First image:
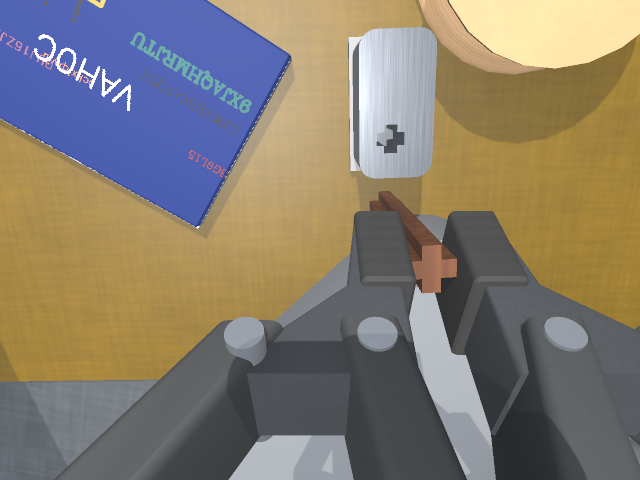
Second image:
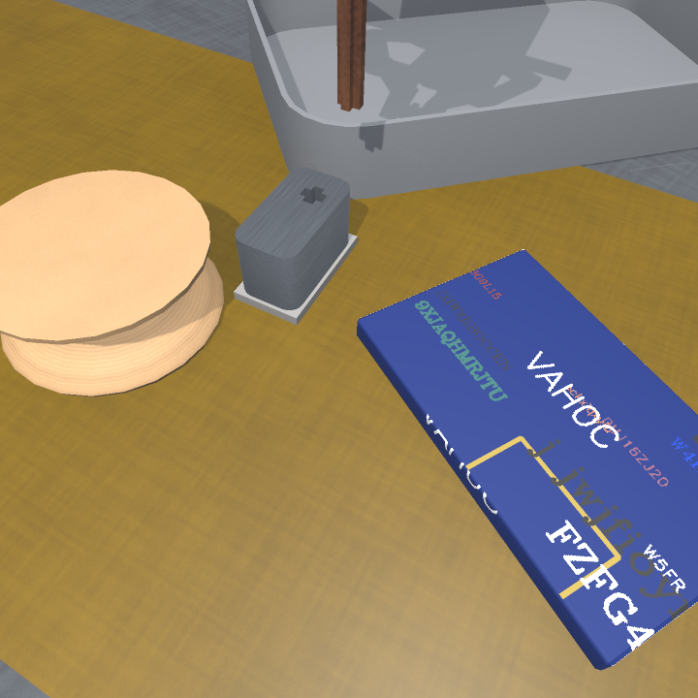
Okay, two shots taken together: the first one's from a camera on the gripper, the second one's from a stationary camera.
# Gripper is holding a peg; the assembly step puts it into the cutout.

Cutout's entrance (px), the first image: [390, 139]
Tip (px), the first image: [384, 205]
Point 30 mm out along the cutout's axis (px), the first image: [409, 149]
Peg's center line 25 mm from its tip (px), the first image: [401, 228]
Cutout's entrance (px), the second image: [313, 194]
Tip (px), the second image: [350, 104]
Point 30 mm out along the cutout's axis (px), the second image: [311, 115]
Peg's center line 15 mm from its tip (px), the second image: [351, 58]
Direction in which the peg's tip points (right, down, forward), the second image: [-0.01, 0.57, 0.82]
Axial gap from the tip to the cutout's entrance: 27.6 mm
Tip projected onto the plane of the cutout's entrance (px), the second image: [348, 176]
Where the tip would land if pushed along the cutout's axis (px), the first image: [371, 185]
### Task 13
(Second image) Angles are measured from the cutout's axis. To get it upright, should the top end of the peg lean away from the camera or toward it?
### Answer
away
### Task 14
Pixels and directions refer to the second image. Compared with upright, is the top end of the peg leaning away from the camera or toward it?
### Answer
toward
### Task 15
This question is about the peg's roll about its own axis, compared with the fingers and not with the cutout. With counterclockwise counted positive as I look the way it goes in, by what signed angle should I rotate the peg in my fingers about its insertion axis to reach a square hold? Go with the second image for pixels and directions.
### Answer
-3.7°
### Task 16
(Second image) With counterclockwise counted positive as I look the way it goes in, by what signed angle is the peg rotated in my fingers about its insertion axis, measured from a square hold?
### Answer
3.7°
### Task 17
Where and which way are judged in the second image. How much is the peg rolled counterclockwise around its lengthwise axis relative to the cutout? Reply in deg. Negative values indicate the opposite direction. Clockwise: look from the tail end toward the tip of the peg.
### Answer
1.7
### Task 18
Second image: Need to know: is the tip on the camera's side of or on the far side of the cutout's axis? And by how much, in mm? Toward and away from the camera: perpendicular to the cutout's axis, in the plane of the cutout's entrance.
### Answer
Far side, 10.2 mm
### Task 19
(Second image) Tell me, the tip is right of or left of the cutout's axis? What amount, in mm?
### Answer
Right, 12.2 mm
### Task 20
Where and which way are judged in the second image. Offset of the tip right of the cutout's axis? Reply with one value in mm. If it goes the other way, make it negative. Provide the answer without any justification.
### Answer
12.2
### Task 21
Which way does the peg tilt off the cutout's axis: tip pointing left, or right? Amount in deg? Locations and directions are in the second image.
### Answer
Right, 0.9 deg
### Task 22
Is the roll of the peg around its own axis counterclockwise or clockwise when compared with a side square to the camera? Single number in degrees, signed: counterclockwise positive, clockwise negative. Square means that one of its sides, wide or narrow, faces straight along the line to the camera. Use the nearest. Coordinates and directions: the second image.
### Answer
-25.0
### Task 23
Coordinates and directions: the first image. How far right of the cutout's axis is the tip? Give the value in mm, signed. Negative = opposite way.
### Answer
-5.4
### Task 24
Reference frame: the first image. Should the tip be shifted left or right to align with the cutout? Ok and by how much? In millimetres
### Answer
Right, 5.4 mm
